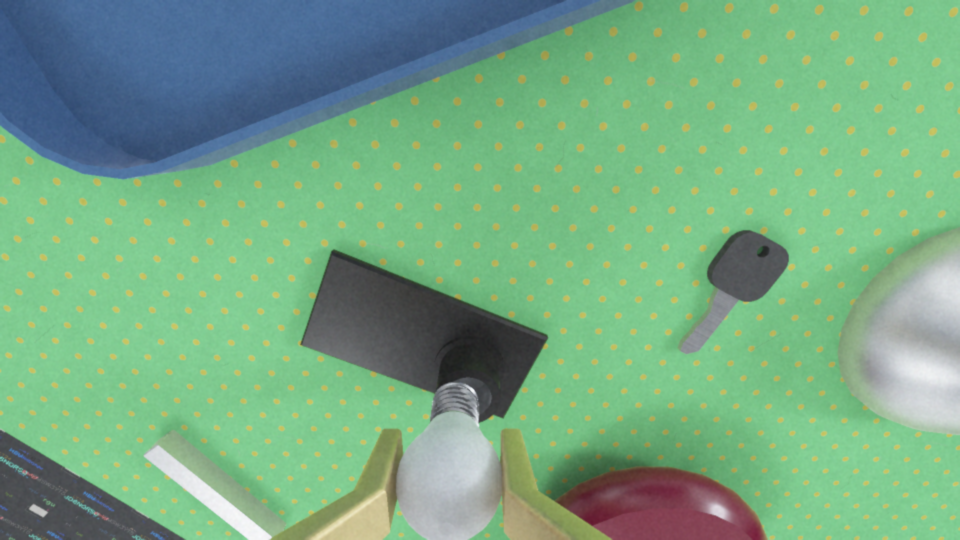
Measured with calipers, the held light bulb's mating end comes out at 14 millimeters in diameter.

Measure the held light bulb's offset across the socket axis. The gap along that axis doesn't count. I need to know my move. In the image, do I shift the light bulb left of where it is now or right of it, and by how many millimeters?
Right of it, 3.7 mm
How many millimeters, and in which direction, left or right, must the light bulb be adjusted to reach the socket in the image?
3.7 mm, right
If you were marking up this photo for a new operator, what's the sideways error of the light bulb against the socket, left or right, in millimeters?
Left, 3.7 mm
